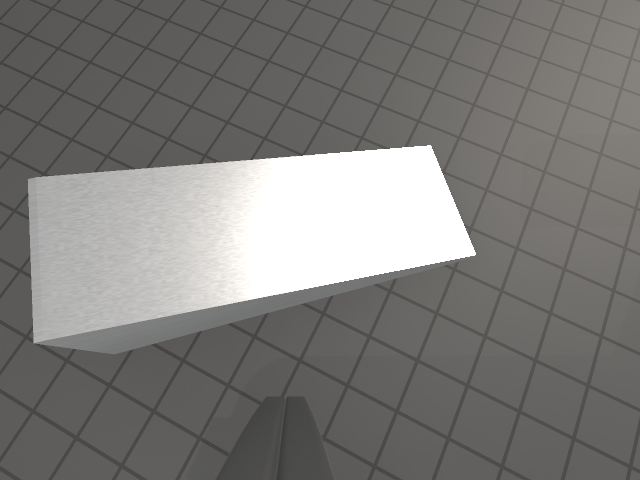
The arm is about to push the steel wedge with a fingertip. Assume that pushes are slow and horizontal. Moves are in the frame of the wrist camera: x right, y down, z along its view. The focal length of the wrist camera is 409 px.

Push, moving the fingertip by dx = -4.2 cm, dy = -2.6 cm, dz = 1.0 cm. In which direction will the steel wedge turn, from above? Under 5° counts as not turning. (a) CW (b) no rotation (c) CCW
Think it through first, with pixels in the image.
The push goes from (286, 406) to (141, 299).
In the image, it goes mostly left.
The center of mass is at (227, 244).
The push's line passes below the center of mass.
Pushing left, below the center of mass, turns it clockwise.
Answer: a
